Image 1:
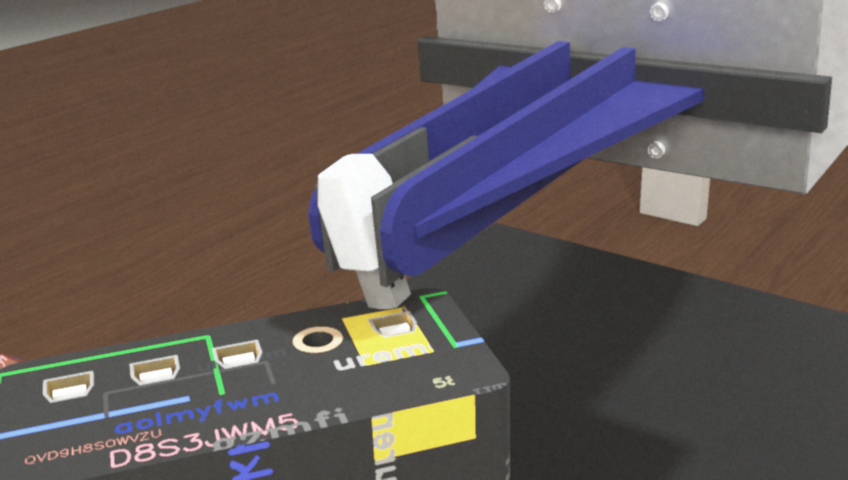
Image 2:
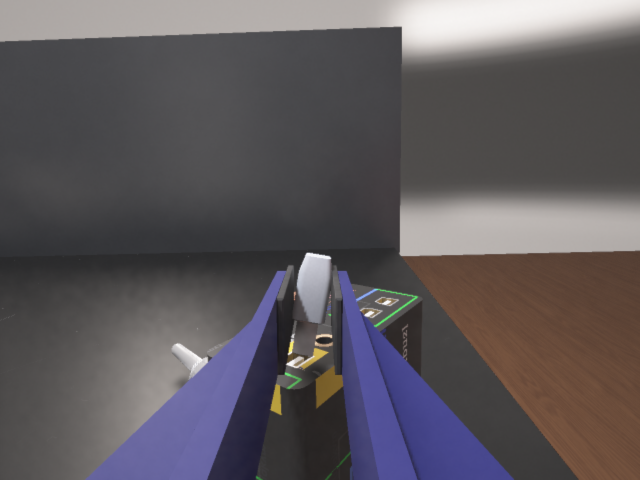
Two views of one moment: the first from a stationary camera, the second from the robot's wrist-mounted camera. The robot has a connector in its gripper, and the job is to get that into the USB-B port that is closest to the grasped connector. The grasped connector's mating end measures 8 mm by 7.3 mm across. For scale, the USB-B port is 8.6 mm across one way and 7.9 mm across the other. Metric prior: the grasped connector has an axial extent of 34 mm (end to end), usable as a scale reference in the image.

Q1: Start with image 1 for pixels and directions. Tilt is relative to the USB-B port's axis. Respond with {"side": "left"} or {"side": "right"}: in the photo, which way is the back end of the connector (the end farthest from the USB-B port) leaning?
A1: {"side": "left"}
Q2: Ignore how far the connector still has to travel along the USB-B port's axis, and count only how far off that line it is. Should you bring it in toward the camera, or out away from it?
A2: In toward the camera
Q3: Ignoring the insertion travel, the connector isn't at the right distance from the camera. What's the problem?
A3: It's too far from the camera.
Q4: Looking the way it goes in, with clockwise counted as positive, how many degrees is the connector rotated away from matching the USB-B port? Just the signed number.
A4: -37
